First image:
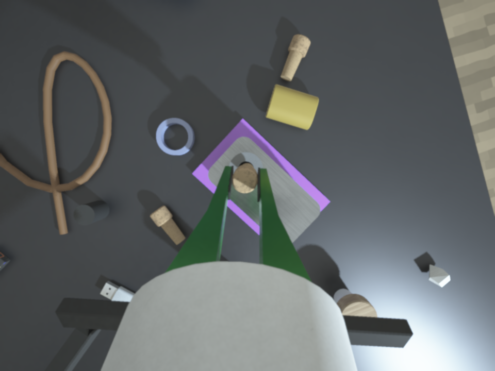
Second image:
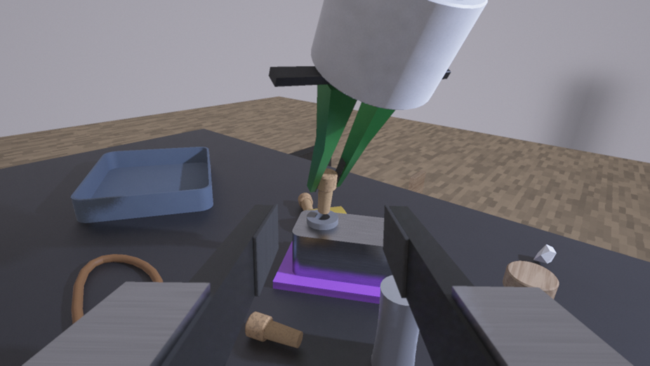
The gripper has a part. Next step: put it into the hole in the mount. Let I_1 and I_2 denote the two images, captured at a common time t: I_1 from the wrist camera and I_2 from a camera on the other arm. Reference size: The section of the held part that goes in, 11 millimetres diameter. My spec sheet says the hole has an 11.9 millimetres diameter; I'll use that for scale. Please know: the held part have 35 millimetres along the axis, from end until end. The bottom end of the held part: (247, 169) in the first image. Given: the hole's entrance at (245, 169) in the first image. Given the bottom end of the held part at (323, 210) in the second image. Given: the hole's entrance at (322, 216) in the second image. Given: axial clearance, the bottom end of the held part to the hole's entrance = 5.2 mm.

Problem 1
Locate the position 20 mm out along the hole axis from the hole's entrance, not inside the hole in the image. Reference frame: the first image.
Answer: (246, 170)
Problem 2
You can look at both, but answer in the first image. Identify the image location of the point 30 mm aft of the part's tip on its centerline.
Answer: (244, 179)
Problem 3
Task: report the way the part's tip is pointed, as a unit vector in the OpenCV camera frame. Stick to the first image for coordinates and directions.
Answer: [0.05, -0.24, 0.97]
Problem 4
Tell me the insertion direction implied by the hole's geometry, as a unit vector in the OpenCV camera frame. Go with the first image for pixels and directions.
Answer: [-0.01, -0.09, 1.00]
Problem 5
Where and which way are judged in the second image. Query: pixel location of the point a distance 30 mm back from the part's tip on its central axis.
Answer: (326, 178)
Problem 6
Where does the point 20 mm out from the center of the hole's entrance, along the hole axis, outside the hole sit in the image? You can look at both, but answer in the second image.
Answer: (323, 193)
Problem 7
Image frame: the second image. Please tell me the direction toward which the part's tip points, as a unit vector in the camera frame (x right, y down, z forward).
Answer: [-0.08, 0.84, 0.53]
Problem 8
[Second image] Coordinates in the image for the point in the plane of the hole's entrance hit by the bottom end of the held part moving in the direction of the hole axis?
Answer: (323, 216)
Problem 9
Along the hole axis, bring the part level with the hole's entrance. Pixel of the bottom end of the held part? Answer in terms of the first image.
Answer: (247, 169)
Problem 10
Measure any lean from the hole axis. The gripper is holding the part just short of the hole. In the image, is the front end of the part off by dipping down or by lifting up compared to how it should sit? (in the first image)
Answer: up
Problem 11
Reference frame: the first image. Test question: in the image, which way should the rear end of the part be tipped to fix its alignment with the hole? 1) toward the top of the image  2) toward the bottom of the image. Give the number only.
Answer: 1
